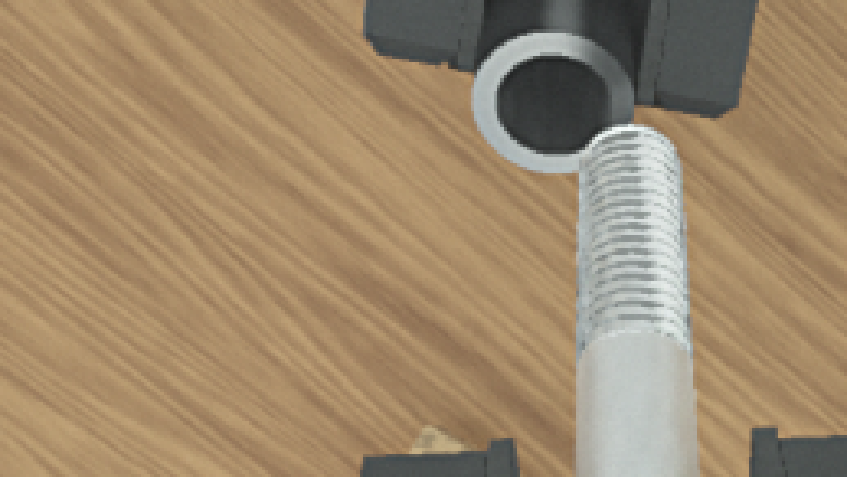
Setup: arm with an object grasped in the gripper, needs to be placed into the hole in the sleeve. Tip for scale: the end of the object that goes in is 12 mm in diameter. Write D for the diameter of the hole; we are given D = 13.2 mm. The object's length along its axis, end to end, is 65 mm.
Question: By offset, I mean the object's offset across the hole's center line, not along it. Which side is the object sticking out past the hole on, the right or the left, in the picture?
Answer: right
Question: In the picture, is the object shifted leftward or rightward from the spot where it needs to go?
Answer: It's shifted rightward.
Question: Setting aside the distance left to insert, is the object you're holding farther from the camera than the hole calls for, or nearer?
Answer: Farther
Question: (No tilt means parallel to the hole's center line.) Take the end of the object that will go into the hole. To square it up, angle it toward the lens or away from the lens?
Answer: Toward the lens
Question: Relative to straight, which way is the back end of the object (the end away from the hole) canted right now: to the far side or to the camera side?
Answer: Camera side
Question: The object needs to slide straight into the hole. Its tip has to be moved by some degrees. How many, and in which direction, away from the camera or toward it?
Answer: 4 degrees, toward the camera.
